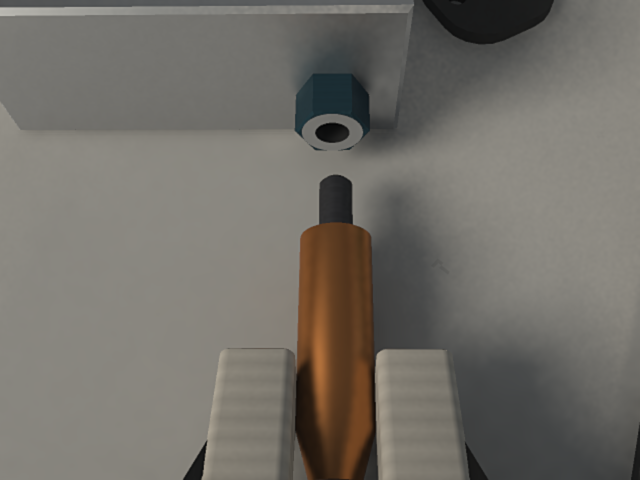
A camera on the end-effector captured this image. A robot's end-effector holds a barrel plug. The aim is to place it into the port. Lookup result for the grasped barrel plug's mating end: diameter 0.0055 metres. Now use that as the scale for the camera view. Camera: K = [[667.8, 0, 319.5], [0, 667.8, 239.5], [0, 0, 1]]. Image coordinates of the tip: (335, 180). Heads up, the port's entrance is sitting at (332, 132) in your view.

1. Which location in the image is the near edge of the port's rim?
(332, 122)

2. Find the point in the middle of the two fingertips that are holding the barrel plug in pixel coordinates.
(335, 370)

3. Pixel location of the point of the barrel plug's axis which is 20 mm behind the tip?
(335, 291)

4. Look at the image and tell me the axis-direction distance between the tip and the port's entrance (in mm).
8.0

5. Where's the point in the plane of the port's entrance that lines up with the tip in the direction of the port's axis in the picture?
(335, 141)

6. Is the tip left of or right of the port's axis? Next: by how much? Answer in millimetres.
0.6 mm right

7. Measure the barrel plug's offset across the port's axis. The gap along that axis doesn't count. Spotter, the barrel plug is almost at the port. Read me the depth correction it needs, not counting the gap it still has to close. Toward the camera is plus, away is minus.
+2.4 mm
